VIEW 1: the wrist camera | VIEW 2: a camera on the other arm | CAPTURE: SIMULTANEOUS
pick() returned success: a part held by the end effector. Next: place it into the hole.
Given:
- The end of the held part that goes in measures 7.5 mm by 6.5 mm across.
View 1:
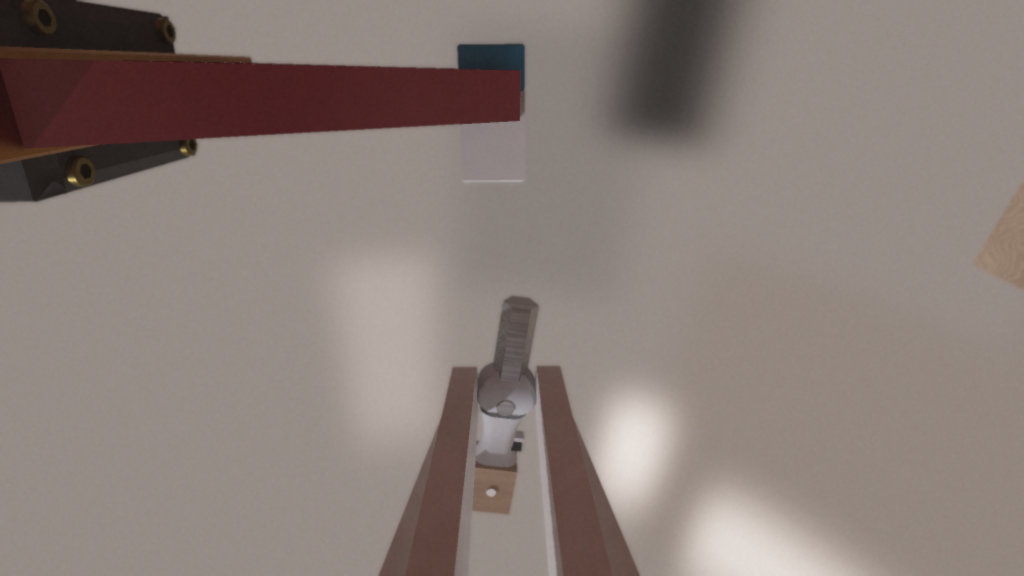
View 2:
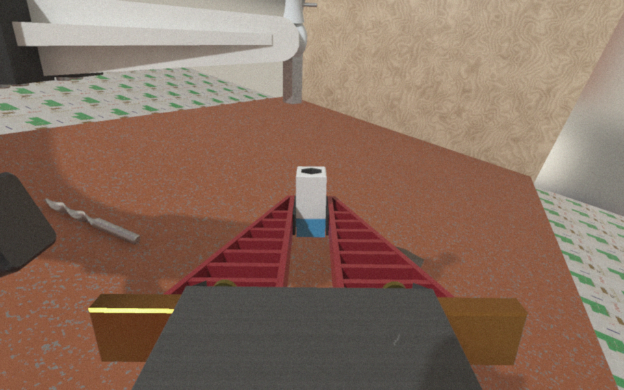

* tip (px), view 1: (521,302)
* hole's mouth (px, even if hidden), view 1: (493,177)
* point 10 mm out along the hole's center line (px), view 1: (494,226)
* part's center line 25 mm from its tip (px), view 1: (503,406)
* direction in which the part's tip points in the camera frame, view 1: [0.15, -0.91, -0.38]
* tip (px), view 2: (292,101)
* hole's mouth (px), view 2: (311,170)
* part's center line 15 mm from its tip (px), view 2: (293,56)
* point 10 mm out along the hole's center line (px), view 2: (311,143)
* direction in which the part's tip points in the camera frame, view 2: [-0.04, 0.87, 0.50]
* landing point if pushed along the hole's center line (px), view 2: (292,166)
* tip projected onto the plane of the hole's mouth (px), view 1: (521,183)
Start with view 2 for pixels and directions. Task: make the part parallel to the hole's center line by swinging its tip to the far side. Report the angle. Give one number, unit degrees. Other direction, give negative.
-9
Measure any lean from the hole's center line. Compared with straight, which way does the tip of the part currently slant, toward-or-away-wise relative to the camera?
Away from the camera
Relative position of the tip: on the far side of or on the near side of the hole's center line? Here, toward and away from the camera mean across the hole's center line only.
far side
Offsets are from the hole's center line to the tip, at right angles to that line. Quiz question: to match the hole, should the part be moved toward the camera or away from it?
Toward it
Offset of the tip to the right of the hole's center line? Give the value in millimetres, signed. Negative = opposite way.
-6.9
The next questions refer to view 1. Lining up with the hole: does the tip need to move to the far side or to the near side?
far side
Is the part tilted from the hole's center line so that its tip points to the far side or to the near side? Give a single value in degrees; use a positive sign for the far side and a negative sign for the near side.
-1
